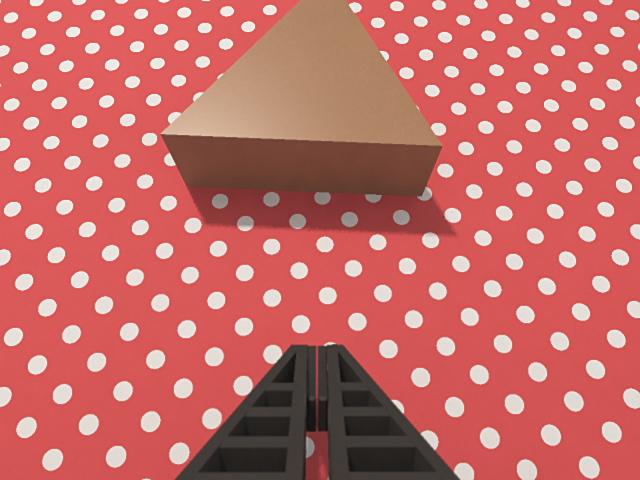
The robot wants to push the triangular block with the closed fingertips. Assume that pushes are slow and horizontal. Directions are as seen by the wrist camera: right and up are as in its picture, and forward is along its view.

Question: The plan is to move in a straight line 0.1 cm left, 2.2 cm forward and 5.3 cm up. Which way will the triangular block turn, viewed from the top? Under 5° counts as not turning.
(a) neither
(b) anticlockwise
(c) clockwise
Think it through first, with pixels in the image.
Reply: The push goes from (317, 359) to (314, 125).
In the image, it goes mostly up.
The center of mass is at (311, 110). Projected to the push's height, it's at (311, 104).
The push's line passes through the center of mass.
Pushing up, through the center of mass, slides it with almost no turn.
Answer: a
